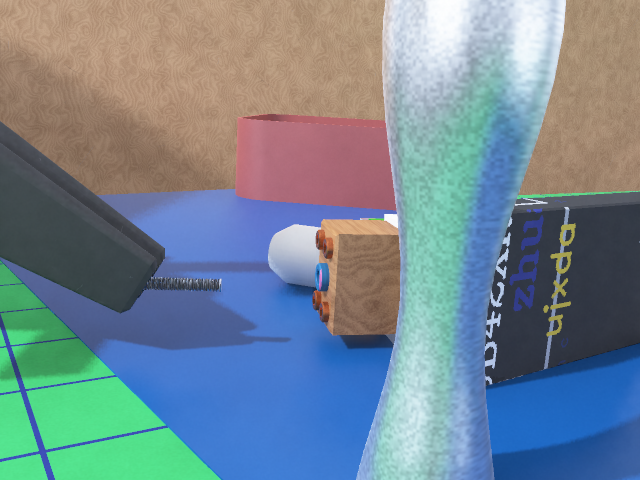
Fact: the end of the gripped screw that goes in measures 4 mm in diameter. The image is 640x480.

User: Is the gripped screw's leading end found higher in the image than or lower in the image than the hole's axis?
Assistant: lower
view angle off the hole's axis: 78.3 degrees
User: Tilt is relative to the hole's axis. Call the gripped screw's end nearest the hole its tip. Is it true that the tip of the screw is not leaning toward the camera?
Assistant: No
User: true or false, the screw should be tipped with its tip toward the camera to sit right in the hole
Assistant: false
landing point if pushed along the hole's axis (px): [321, 285]
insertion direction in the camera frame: [0.98, 0.01, 0.21]
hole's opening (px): [317, 277]
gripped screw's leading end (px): [221, 285]
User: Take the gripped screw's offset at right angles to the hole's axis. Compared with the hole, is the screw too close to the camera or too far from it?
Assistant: Too close
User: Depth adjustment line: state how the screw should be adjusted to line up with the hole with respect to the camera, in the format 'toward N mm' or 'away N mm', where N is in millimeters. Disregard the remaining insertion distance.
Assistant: away 5.7 mm
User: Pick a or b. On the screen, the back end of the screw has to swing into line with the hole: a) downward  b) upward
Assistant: a
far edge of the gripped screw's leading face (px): [222, 285]
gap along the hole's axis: 29.6 mm
